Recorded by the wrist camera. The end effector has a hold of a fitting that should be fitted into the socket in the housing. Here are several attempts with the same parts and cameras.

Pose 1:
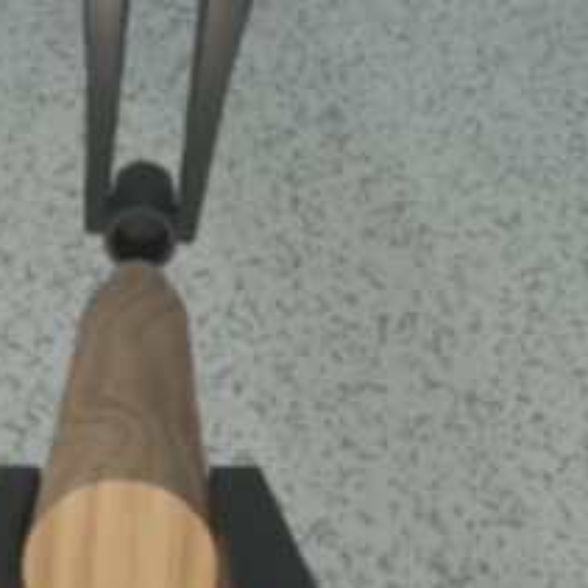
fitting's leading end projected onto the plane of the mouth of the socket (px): (141, 214)
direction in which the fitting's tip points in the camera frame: [-0.01, -0.18, 0.98]

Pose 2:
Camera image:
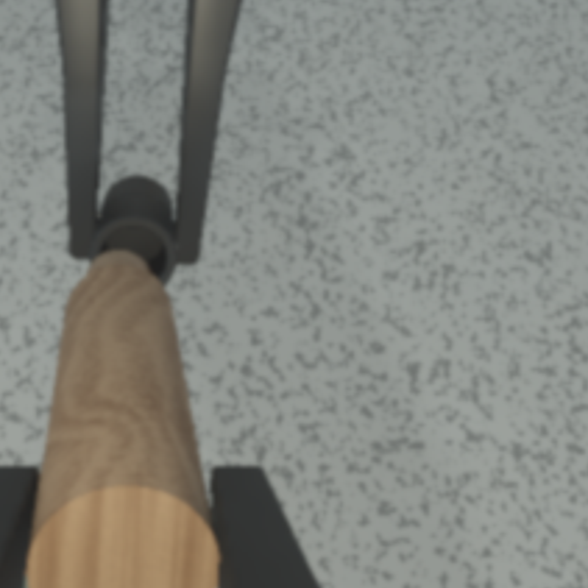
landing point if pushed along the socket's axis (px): (120, 260)
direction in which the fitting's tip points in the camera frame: [-0.06, -0.21, 0.98]
